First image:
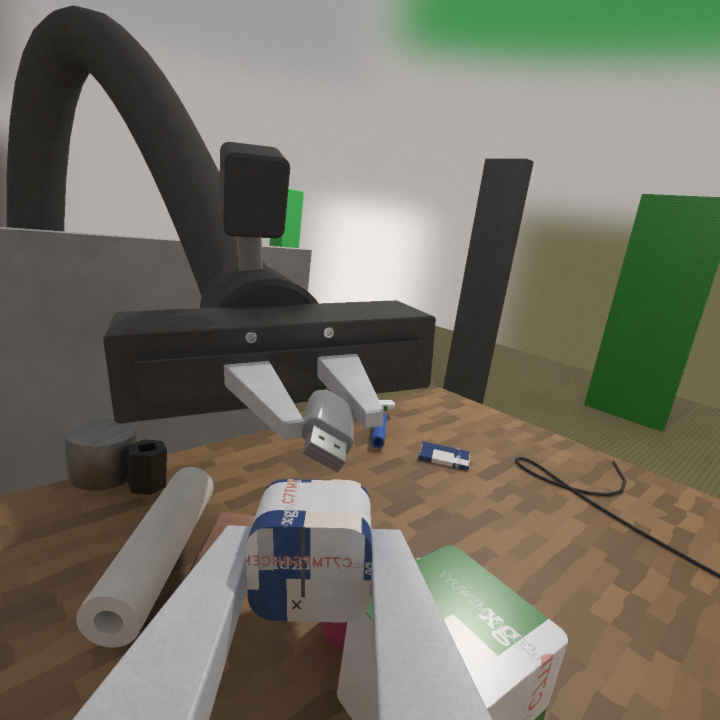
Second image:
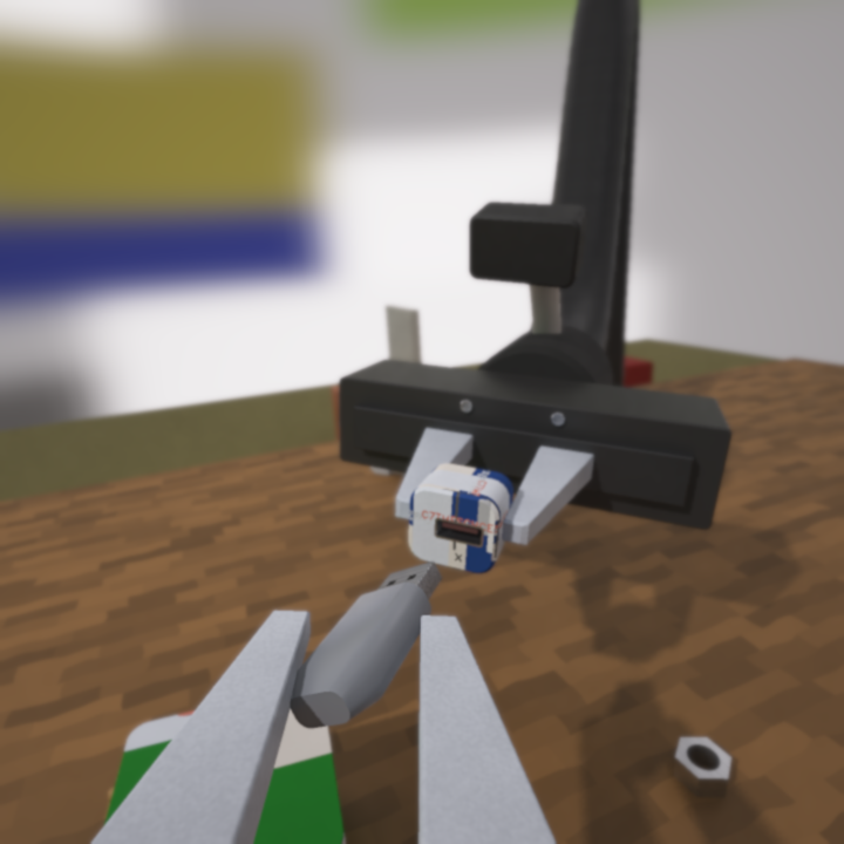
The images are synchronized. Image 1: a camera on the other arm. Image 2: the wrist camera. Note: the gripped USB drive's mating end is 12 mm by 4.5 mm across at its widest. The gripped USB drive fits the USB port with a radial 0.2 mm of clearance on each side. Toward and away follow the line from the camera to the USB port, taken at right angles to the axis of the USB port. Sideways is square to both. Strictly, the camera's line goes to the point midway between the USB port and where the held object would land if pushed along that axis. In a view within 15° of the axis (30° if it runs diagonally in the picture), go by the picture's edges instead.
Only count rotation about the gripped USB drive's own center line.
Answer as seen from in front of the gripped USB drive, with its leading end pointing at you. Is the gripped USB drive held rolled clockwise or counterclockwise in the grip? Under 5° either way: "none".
clockwise
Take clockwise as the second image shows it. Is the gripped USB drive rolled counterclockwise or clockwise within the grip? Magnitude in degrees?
counterclockwise, 30°
